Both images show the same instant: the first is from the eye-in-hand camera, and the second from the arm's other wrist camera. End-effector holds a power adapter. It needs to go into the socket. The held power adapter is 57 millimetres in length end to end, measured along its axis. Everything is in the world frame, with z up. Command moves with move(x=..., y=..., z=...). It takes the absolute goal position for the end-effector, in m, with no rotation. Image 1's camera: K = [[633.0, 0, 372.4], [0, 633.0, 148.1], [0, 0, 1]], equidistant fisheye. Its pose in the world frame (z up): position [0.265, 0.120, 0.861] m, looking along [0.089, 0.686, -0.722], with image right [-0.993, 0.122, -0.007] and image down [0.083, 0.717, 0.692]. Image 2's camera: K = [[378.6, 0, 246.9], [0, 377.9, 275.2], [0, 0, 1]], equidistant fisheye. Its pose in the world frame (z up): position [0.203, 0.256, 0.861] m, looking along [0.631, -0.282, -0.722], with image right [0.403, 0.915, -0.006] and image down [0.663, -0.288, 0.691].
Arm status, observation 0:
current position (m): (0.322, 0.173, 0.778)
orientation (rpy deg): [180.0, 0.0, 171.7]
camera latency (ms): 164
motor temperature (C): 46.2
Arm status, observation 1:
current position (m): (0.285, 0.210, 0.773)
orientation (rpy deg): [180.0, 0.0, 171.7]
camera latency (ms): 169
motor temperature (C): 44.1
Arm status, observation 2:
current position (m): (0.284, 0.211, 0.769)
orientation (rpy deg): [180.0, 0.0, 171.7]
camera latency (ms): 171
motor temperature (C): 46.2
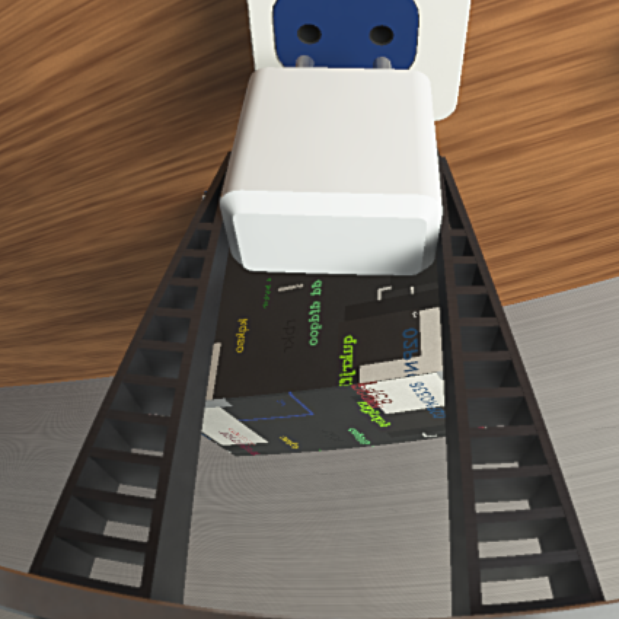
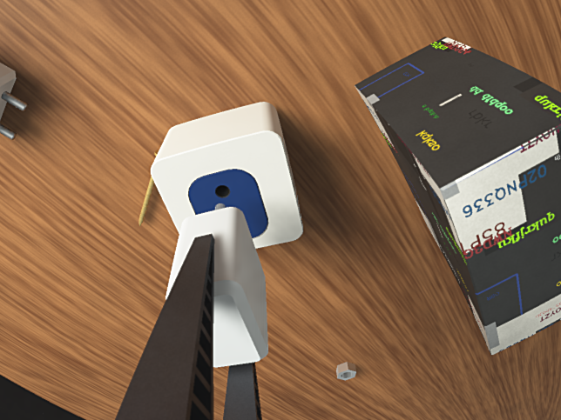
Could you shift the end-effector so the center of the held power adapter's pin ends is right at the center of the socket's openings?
move(x=0.284, y=0.211, z=0.757)
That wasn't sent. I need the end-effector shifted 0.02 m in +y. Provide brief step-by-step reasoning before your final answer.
Now at (0.284, 0.211, 0.769)
Move by (0.000, 0.020, 0.000)
x: 0.284 + 0.000 = 0.284
y: 0.211 + 0.020 = 0.231
z: 0.769 + 0.000 = 0.769
Answer: move(x=0.284, y=0.231, z=0.769)
